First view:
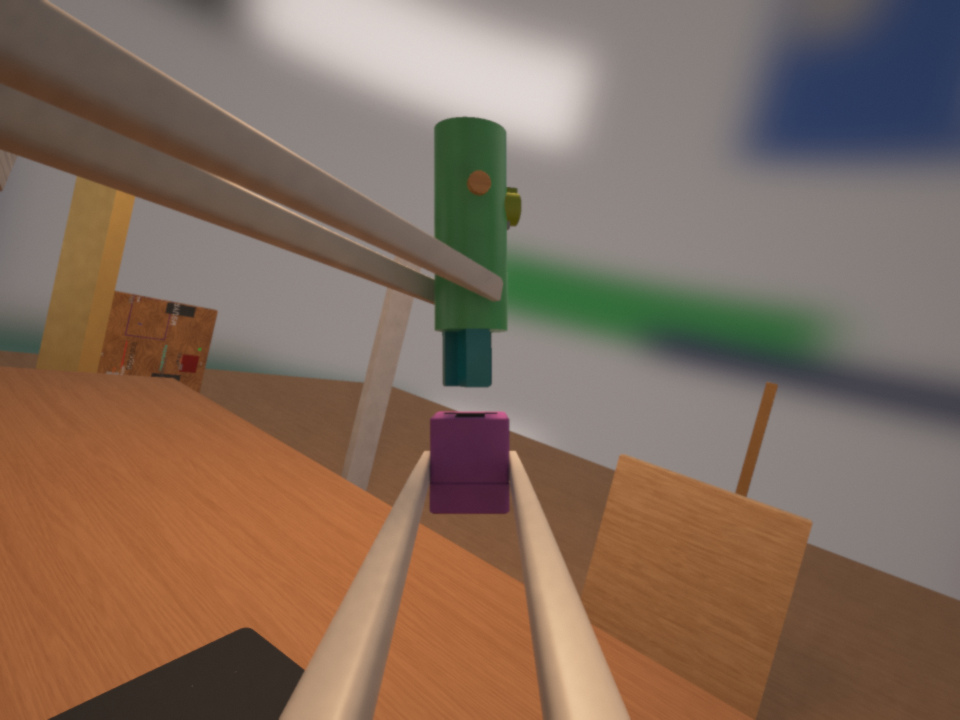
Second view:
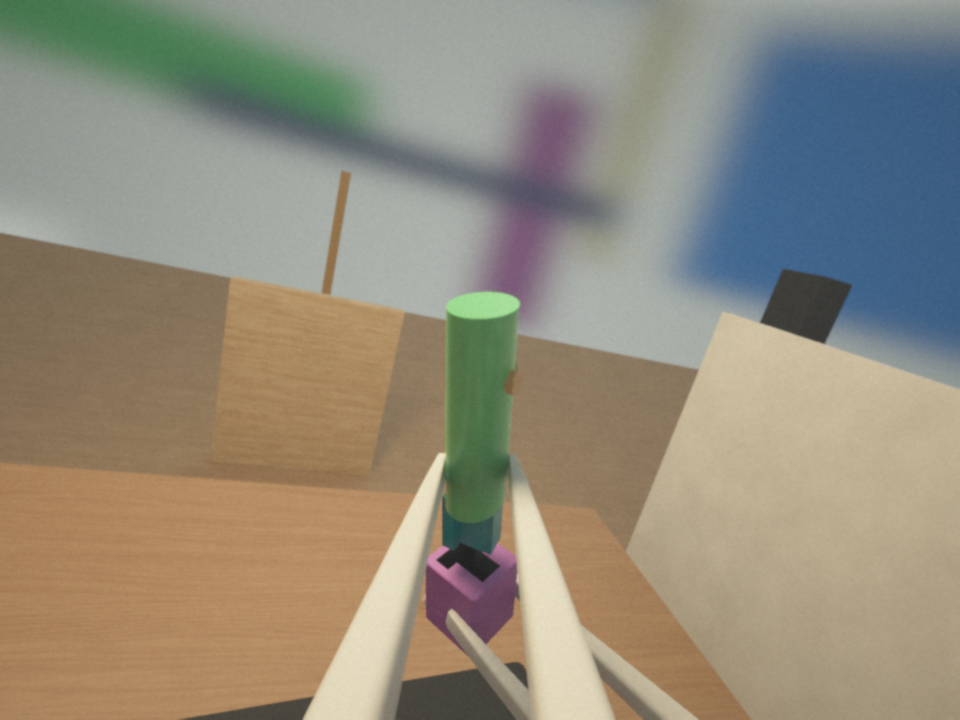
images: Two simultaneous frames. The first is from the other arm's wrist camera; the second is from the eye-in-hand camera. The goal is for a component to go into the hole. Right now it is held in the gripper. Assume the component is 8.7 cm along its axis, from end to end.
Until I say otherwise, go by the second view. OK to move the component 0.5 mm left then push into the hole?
No. Twist the component 15.7° clockwise, as seen from its tail end. Then make that move, and guide it straight in.
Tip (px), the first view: [471, 386]
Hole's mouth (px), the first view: [470, 414]
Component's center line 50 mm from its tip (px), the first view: [471, 239]
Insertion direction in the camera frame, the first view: [0.00, 1.00, -0.02]
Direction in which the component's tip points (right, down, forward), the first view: [0.00, 1.00, -0.02]
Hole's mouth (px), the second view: [472, 559]
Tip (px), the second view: [474, 539]
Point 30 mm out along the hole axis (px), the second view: [474, 493]
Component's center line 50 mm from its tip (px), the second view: [479, 418]
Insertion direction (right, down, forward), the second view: [-0.04, 0.91, 0.41]
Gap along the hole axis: 9.5 mm
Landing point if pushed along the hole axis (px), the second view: [473, 558]
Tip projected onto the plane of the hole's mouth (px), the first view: [471, 414]

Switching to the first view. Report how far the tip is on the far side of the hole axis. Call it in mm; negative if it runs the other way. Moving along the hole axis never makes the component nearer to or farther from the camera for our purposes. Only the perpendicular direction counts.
-0.3

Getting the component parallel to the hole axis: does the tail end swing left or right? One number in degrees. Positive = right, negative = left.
0.3
